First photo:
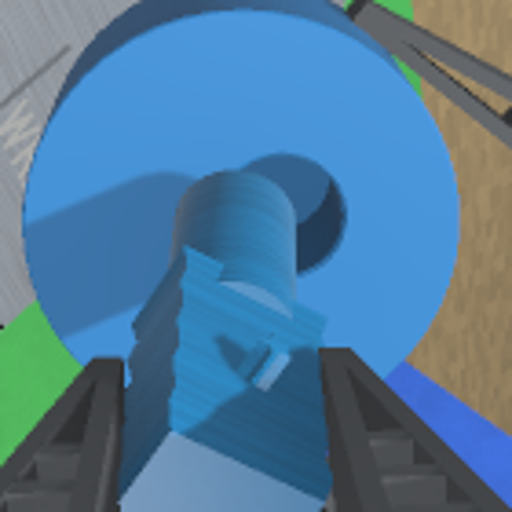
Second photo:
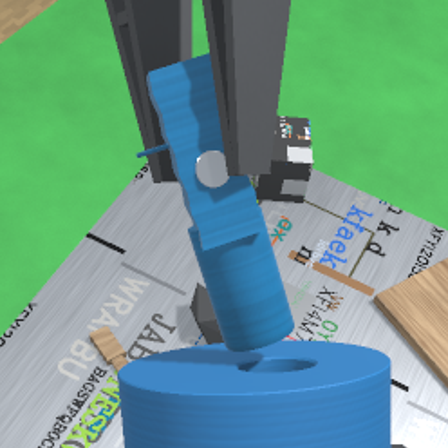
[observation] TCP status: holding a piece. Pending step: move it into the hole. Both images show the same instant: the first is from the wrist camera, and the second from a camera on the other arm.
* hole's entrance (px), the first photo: (280, 217)
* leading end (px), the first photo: (235, 220)
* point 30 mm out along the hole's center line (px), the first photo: (295, 296)
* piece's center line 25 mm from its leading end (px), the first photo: (228, 343)
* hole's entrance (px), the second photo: (276, 364)
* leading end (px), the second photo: (260, 337)
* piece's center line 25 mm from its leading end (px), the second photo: (222, 212)
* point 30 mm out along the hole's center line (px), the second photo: (269, 201)
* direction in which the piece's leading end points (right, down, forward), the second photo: [0.28, 0.88, 0.38]
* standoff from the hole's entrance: 4 mm
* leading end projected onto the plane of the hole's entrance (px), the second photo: (261, 360)
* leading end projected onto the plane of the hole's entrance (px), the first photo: (234, 210)
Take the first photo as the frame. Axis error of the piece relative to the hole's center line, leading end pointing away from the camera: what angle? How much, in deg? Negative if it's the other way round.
-15.0
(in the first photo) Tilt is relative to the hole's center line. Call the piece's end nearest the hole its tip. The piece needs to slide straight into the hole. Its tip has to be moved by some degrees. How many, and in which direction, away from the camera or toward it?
15.0 degrees, away from the camera.
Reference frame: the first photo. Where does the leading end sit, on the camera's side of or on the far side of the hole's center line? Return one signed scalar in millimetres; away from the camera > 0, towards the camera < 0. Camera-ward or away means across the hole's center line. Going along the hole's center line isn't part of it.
-2
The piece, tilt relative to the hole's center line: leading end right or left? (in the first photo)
right
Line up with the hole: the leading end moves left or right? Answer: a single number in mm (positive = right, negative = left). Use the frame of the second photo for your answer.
3
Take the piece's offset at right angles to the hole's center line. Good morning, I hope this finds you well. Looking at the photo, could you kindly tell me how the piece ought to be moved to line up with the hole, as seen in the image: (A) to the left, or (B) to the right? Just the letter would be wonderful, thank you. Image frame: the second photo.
B
